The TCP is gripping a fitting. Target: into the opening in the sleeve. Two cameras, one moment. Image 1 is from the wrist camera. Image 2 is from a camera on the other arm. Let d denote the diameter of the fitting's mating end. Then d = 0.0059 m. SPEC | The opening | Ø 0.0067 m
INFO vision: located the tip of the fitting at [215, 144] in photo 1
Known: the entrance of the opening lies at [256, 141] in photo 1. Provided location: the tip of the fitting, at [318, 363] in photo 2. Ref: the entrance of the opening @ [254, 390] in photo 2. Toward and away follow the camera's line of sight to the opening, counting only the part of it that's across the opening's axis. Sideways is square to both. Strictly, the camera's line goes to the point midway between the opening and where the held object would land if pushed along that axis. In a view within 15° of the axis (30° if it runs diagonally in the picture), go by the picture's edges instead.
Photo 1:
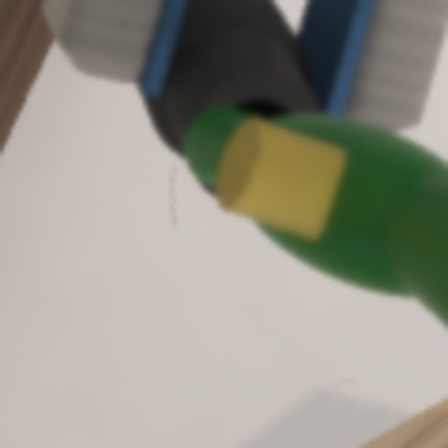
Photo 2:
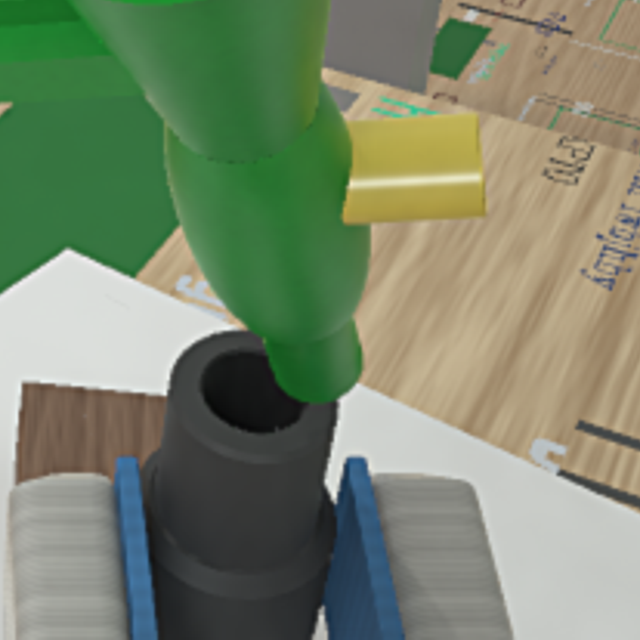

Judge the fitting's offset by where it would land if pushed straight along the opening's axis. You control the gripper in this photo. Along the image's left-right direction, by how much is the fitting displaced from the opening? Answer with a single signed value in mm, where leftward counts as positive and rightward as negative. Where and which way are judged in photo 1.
+3 mm
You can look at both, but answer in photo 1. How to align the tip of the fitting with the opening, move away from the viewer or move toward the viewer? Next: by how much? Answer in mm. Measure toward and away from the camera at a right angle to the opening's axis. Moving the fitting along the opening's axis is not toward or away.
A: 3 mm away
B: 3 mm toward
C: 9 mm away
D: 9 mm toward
A
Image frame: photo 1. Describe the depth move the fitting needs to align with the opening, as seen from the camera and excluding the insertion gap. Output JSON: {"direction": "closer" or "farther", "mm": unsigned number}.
{"direction": "farther", "mm": 3}
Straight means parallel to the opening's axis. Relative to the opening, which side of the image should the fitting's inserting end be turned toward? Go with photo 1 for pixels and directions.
Right
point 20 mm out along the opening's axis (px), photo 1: [307, 241]
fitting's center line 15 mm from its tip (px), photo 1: [316, 185]
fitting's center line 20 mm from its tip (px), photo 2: [271, 202]
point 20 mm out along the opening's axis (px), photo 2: [291, 170]
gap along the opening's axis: 3 mm
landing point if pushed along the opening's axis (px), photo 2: [312, 389]
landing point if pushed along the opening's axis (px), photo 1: [210, 132]
